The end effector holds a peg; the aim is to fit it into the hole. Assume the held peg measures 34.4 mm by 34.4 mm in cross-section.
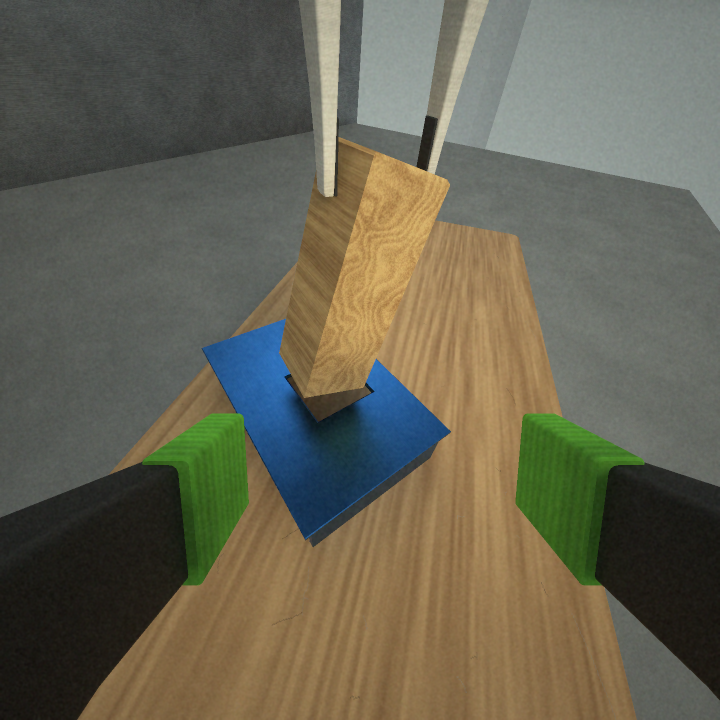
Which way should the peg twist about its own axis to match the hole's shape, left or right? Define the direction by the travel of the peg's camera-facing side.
right
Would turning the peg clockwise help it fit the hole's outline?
No.
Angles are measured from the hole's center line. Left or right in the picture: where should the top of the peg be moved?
Left
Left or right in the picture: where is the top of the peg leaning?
Right
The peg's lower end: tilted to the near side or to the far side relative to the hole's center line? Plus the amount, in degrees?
9.3° to the near side
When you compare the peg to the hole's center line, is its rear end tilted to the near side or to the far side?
far side
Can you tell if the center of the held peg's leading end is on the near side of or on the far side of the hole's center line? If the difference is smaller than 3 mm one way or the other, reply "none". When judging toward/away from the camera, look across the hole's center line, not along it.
none
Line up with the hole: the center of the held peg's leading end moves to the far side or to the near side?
far side
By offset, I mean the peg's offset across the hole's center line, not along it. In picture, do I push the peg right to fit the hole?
Yes
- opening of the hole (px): [328, 384]
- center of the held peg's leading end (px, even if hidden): [320, 372]
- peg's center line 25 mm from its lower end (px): [332, 333]
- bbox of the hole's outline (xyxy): [286, 354, 372, 420]
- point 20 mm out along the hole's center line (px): [329, 359]
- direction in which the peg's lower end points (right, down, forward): [-0.31, 0.78, 0.55]
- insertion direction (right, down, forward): [-0.08, 0.70, 0.71]
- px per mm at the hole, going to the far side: 1.4
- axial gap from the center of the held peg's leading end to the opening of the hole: 12.1 mm
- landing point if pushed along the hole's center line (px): [320, 386]
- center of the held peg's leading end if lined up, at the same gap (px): [329, 369]
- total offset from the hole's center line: 4.8 mm
